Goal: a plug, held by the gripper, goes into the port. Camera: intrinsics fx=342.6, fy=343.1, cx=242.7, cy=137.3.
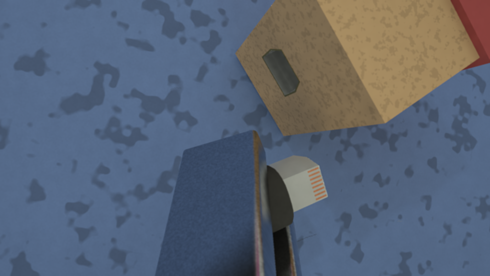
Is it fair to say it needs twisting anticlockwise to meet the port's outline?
Yes

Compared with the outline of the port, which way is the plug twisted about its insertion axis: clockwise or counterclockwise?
It's twisted clockwise.

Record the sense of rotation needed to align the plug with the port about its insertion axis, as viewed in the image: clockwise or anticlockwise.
anticlockwise

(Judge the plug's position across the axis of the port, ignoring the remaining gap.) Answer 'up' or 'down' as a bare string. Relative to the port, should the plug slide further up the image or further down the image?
up

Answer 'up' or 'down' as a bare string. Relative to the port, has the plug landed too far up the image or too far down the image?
down

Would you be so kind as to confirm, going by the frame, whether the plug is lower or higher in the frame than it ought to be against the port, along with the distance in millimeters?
Lower, 31.6 mm

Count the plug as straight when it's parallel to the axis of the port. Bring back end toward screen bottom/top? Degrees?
Toward screen bottom, 12°

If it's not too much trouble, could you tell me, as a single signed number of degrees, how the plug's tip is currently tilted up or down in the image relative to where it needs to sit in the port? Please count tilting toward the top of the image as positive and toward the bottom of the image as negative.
-12°

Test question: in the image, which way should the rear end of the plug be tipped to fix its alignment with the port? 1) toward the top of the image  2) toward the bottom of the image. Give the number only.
2

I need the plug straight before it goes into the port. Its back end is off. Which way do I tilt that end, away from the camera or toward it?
Away from the camera.

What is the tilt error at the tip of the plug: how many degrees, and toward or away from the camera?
6° away from the camera
